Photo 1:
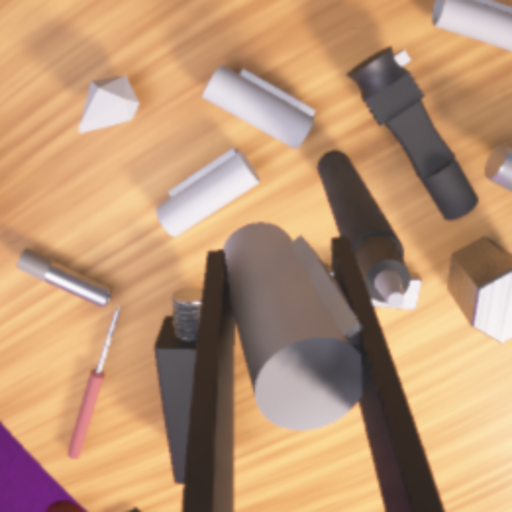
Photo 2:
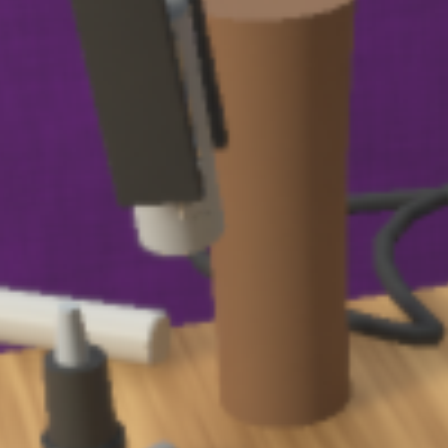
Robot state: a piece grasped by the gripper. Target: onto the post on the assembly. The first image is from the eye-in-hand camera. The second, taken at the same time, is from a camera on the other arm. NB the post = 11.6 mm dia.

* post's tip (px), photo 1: [396, 300]
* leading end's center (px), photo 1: [258, 257]
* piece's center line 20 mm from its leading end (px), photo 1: [278, 307]
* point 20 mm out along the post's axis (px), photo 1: [418, 352]
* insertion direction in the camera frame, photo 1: [0.00, -0.36, 0.93]
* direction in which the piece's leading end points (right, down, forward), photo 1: [-0.19, -0.38, 0.91]
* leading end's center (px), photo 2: [182, 231]
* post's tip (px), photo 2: [68, 306]
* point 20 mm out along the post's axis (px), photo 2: [54, 188]
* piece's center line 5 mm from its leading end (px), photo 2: [178, 206]
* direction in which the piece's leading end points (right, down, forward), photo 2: [0.09, 0.74, 0.67]
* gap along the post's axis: 1.4 mm
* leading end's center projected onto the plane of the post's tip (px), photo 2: [183, 239]
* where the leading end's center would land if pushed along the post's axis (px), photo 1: [258, 254]

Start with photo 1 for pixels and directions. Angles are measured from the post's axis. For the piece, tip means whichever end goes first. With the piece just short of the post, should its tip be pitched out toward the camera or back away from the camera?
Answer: Back away from the camera

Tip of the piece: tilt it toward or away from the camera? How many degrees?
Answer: Away, 4°

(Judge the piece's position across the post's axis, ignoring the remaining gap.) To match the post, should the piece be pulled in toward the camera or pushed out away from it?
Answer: Pushed out

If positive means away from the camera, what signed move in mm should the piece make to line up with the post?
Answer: +16.4 mm

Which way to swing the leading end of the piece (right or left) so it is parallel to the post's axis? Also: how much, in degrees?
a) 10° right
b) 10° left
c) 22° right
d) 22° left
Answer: a

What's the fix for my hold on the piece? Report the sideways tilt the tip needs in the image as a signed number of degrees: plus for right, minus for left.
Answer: 10°

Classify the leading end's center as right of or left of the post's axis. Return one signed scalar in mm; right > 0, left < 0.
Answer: -24.6
